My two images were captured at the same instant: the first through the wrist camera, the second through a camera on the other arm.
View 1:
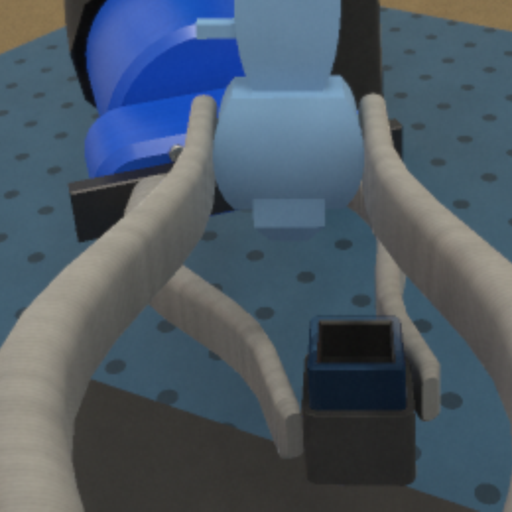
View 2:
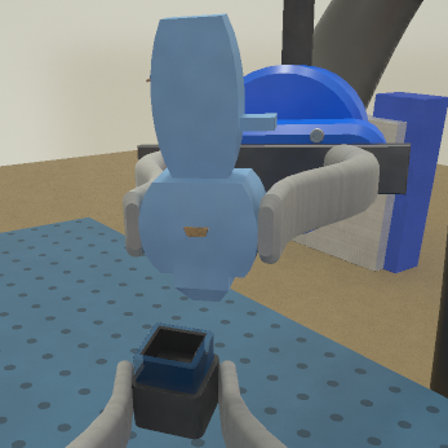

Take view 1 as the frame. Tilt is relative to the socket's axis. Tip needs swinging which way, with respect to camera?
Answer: Toward the camera.
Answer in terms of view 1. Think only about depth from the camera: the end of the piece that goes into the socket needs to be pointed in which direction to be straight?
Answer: Toward the camera
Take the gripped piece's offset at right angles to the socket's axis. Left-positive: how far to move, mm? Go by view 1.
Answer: -12 mm
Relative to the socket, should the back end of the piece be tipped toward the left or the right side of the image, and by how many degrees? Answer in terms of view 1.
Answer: Toward the left side, 3 degrees
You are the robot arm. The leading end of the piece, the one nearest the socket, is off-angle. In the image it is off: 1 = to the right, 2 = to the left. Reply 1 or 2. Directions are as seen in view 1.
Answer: 2
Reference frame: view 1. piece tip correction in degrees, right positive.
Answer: 3
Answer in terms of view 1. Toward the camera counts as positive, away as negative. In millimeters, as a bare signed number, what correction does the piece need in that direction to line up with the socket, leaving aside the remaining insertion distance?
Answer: 5
